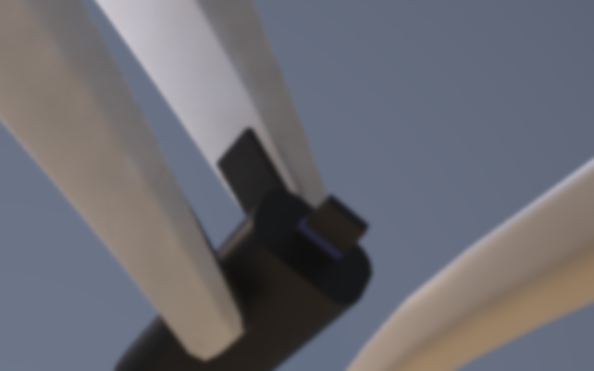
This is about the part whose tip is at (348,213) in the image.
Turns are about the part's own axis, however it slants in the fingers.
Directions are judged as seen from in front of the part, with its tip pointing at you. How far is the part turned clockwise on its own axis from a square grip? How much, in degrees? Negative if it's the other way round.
-30.1
